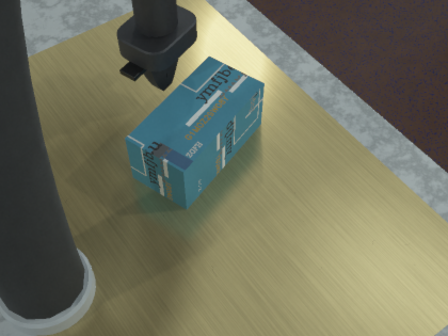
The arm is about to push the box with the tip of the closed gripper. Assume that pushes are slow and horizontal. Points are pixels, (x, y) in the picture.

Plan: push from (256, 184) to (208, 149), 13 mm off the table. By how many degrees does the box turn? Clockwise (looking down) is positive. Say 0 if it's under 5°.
0
